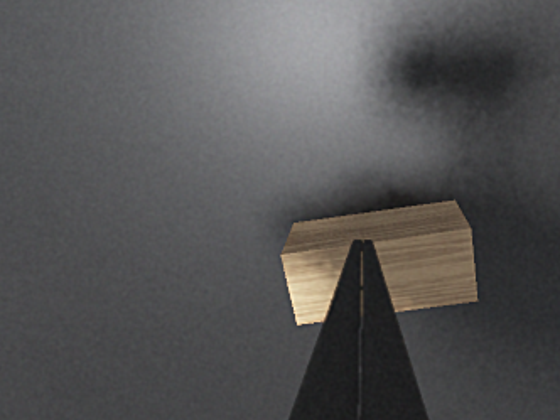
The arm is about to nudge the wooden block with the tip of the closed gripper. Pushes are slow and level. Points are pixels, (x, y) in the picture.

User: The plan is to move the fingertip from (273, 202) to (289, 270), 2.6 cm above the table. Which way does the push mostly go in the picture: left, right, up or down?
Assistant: down

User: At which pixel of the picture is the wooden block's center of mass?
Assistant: (379, 259)

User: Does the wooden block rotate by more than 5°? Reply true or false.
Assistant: true
